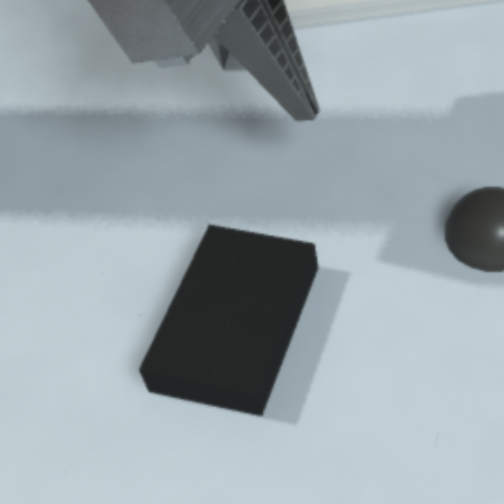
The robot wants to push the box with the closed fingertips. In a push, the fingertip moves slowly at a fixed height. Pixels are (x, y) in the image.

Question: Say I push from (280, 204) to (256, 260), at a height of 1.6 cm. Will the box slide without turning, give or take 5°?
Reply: Yes

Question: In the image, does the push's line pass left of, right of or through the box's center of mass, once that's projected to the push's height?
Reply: Through it
